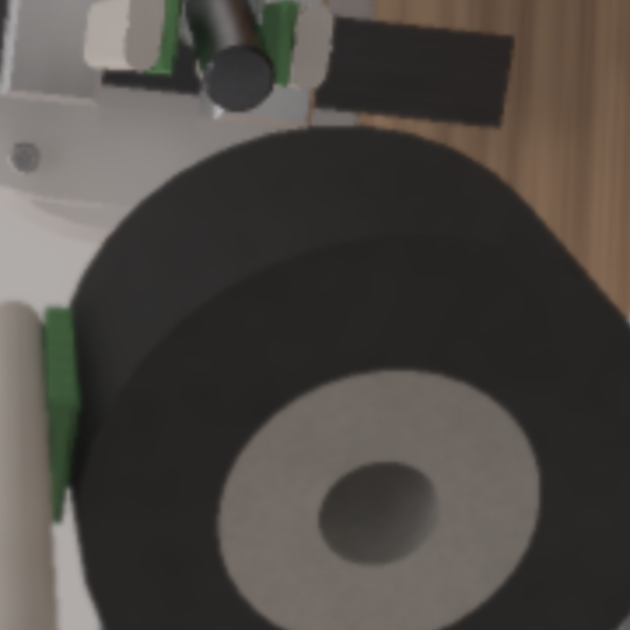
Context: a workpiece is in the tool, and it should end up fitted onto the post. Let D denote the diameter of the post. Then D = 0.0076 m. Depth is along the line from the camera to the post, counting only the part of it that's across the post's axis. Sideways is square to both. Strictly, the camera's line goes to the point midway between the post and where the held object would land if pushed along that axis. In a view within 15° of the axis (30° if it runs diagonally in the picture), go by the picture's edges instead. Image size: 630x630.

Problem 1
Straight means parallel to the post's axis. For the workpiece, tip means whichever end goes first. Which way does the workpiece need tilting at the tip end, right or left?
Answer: Right
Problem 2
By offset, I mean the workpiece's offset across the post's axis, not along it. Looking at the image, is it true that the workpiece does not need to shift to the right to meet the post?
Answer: No
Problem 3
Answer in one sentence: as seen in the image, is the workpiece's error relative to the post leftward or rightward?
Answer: Its error is leftward.
